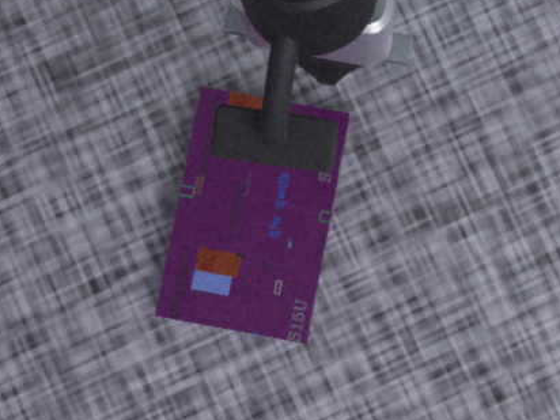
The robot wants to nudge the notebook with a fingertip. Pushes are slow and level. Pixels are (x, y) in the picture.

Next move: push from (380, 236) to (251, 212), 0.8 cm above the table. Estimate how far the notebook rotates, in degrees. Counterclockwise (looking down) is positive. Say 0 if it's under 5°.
0
